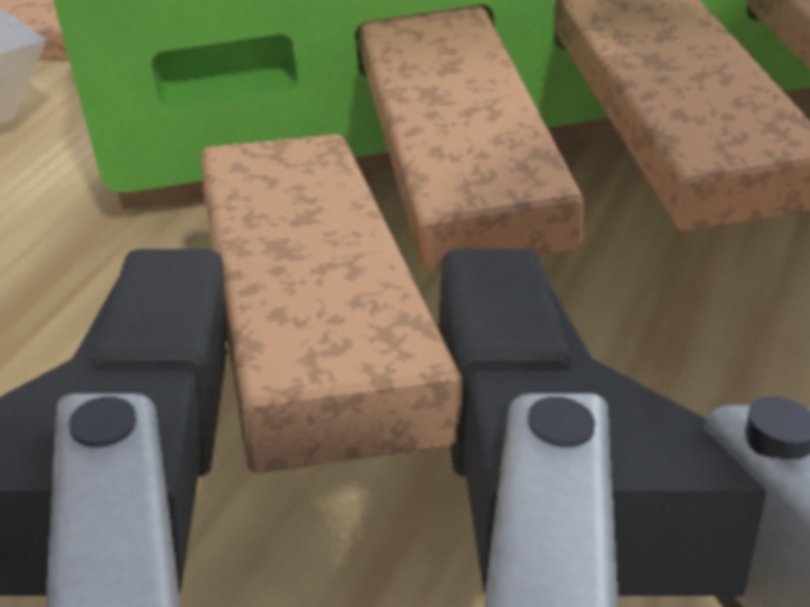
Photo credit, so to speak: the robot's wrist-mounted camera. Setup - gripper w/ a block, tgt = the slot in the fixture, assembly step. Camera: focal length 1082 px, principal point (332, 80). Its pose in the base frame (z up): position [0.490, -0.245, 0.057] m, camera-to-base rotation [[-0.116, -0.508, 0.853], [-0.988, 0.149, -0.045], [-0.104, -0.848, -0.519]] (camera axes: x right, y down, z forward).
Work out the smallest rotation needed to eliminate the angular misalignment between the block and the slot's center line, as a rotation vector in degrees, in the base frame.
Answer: [0, -10, -5]
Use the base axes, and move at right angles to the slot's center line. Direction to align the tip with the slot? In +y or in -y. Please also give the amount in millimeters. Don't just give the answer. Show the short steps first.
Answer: Move right ≈ -4.9 mm, along [0.00, -1.00, -0.07]
Move away from the camera ≈ -1.9 mm, along [0.00, 0.07, -1.00]
y: -4.9 × -1.0 + -1.9 × 0.07 = 4.8 mm
Final answer: 4.8 mm +y
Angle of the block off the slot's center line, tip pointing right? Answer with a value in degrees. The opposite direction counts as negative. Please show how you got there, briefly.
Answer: Tip at (274, 166)
30 mm back along its center line: (316, 300)
If it were straight, that would be at (296, 351)
The difference has a component of 23.3 px right
At about 10.83 px/mm, that's 23.3 / 10.83 = 2.2 mm
Its tail end leans asin(2.2 / 30) = 4° that way, so its tip points left
Final answer: -4
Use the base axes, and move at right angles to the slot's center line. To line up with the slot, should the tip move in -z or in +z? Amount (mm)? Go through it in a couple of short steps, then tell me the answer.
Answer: Move right ≈ -4.9 mm, along [0.00, -1.00, -0.07]
Move away from the camera ≈ -1.9 mm, along [0.00, 0.07, -1.00]
z: -4.9 × -0.07 + -1.9 × -1.0 = 2.2 mm
Final answer: 2.2 mm +z
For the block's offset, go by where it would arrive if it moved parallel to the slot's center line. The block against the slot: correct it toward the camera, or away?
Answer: toward the camera
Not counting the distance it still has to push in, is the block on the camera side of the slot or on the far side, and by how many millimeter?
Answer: On the far side, 1.9 mm.
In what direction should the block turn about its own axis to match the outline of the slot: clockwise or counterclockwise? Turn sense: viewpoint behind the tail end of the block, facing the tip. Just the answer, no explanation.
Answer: Counterclockwise
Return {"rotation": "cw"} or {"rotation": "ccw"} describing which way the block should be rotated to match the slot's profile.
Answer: {"rotation": "ccw"}
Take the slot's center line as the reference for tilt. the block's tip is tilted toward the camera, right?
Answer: no
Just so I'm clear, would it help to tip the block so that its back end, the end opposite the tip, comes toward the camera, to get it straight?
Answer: No
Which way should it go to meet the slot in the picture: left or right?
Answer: Left
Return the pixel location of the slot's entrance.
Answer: (225, 72)
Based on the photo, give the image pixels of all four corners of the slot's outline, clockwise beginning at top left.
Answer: (148, 53), (291, 32), (300, 89), (161, 110)
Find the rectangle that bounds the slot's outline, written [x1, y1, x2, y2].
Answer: [148, 32, 300, 110]
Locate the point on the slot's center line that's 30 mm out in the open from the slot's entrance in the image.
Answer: (234, 211)
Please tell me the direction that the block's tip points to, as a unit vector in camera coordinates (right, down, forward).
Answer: [-0.18, -0.34, 0.93]
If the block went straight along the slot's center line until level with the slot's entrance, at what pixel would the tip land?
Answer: (263, 80)
